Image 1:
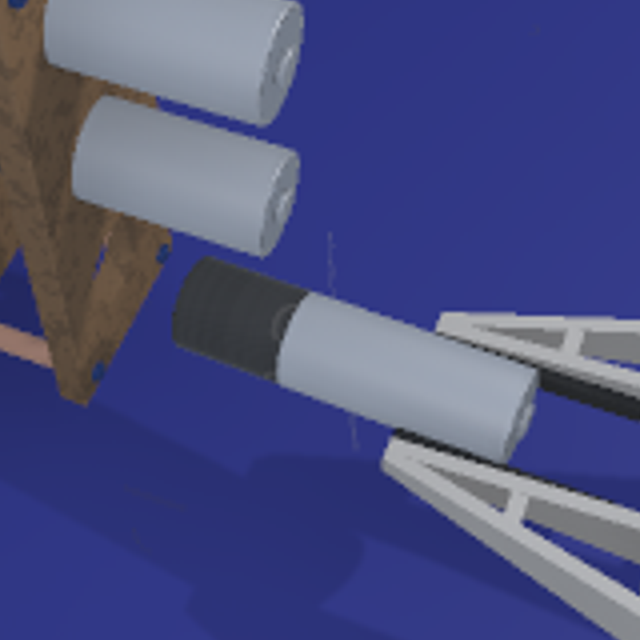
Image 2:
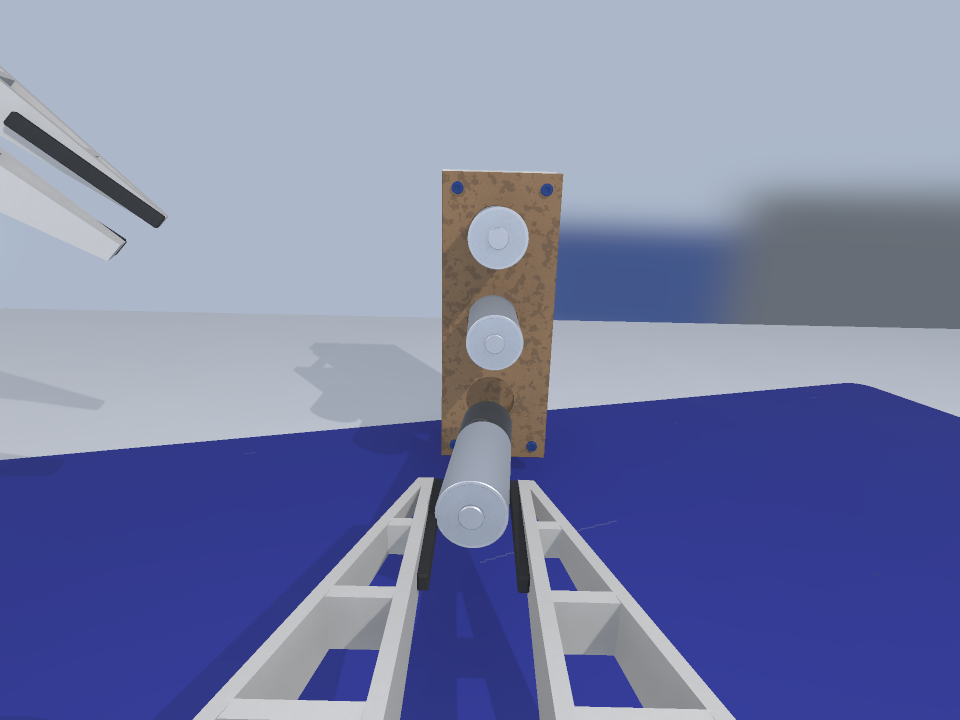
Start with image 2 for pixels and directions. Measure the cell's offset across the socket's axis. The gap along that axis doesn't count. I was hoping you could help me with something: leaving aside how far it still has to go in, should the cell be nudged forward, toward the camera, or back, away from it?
forward

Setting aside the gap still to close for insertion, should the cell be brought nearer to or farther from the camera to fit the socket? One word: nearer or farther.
nearer

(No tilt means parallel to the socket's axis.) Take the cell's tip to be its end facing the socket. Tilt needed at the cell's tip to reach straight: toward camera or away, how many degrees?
Toward, 5°

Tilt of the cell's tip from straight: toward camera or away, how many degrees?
Away, 5°

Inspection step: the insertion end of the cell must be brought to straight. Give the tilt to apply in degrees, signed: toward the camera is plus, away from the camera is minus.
5°

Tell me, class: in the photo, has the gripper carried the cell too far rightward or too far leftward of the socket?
It has carried it too far leftward.

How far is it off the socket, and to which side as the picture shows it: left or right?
1.4 mm to the left

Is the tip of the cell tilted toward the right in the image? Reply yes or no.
yes

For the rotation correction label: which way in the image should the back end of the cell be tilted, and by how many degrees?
Right, 4°
